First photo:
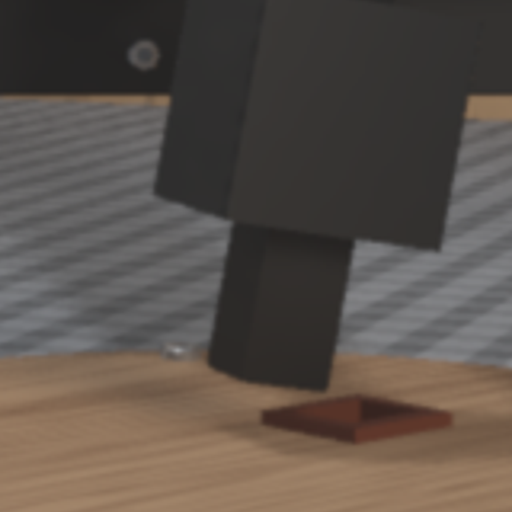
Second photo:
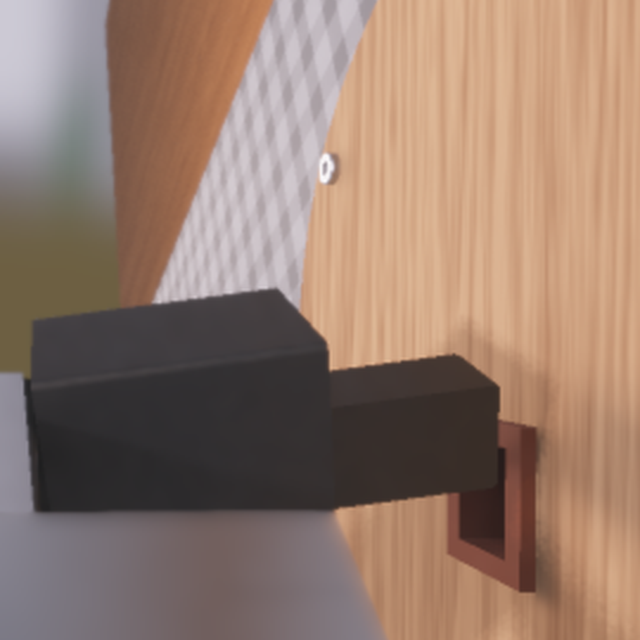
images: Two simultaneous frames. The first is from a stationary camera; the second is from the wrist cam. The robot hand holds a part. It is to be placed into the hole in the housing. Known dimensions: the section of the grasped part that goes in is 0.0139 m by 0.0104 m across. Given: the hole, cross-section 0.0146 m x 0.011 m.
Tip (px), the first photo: [266, 380]
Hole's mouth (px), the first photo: [356, 410]
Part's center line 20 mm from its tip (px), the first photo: [292, 240]
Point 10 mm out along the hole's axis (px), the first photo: [357, 340]
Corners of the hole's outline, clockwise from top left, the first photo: [292, 411], [360, 399], [421, 410], [353, 423]
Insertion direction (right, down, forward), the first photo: [-0.01, 1.00, 0.01]
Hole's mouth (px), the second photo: [480, 495]
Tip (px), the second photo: [478, 418]
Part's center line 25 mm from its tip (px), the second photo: [284, 444]
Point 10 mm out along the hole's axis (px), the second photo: [410, 495]
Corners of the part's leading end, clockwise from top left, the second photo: [461, 356], [500, 386], [497, 483], [459, 446]
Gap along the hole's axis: 5 mm
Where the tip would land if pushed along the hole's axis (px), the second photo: [512, 418]
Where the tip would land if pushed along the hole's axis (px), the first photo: [265, 412]
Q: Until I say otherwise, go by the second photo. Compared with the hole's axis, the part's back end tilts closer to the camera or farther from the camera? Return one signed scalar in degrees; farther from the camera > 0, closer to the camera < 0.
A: 7
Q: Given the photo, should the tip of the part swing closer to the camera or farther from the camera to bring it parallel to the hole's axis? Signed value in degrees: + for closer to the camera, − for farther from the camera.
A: -7
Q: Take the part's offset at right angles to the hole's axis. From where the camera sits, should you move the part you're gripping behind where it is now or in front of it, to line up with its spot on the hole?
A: Behind
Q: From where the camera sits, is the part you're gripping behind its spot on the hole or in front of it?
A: In front
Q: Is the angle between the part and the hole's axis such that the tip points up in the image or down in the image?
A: Up
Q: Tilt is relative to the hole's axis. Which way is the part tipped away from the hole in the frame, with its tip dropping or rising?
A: rising
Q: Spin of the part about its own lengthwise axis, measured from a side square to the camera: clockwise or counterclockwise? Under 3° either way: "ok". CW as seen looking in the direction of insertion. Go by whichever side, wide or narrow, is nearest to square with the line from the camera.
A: Clockwise
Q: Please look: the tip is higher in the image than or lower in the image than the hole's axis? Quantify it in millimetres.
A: 10 mm higher
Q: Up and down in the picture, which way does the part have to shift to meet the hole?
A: Down
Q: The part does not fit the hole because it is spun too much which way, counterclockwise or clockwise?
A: clockwise
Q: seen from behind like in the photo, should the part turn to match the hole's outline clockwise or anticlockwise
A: anticlockwise
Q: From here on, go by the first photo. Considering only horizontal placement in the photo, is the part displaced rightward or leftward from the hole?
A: It's displaced leftward.
